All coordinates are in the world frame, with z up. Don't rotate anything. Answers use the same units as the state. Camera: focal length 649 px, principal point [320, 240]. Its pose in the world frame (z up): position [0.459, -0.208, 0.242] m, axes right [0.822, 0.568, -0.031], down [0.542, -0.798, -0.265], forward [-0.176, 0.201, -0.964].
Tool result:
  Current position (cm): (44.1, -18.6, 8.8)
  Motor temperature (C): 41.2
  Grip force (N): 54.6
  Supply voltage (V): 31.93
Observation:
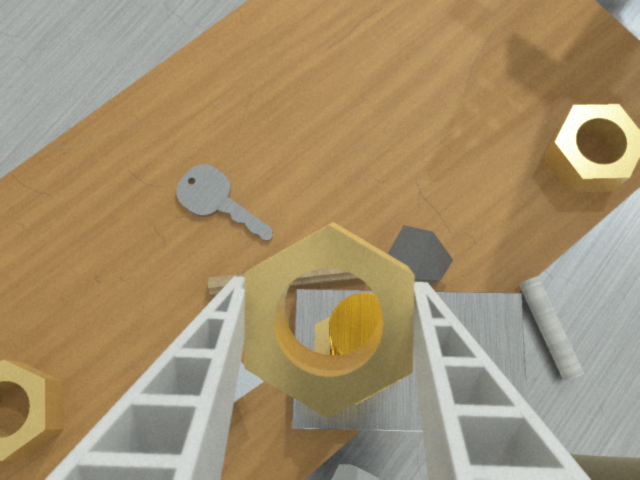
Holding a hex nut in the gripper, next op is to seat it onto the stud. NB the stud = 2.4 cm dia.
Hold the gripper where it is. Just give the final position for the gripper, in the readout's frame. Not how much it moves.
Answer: (44.1, -18.6, 8.8)
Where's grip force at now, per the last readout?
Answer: 54.6 N
